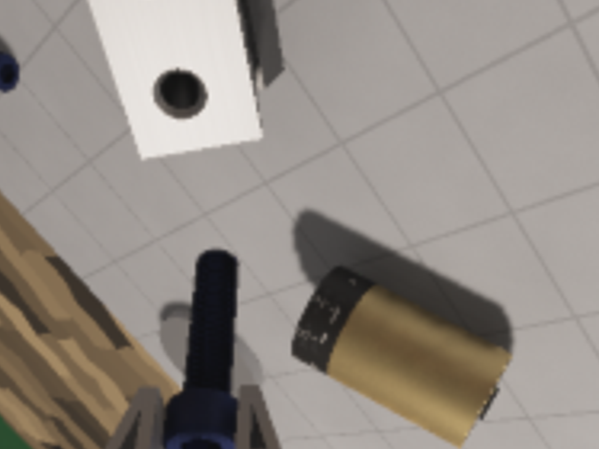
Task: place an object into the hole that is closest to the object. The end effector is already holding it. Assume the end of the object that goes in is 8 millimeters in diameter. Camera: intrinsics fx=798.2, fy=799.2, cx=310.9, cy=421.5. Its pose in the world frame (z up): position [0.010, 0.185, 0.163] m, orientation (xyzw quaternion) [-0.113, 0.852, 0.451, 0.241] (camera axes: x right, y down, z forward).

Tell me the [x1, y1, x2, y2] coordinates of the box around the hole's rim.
[159, 75, 200, 113]
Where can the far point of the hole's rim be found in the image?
[180, 113]
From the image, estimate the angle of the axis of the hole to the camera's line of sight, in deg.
28.8°
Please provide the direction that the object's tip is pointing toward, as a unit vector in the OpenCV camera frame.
[0.00, -0.84, 0.55]
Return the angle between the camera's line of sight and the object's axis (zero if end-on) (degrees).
46.0°
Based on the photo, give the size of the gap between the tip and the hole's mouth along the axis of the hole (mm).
60.9 mm
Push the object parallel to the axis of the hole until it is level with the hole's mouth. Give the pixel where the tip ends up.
[212, 88]
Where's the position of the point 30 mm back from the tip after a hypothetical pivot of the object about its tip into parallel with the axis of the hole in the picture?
[221, 388]
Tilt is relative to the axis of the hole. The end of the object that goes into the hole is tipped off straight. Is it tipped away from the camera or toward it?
toward
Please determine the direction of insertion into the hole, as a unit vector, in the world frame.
[0.59, 0.07, -0.80]
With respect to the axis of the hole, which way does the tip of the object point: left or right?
Right
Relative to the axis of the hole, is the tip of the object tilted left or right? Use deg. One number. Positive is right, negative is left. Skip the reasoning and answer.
+4.5
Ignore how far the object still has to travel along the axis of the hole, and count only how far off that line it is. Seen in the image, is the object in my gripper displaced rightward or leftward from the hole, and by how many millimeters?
Rightward, 7.2 mm
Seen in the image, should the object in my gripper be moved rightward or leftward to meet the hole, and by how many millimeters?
Leftward, 7.2 mm
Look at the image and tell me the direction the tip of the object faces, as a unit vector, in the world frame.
[0.52, -0.03, -0.86]
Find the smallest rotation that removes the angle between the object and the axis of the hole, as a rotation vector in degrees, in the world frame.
[5, -5, 3]
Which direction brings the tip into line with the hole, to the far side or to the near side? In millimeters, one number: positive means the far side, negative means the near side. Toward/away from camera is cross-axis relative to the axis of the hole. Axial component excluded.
+1.9
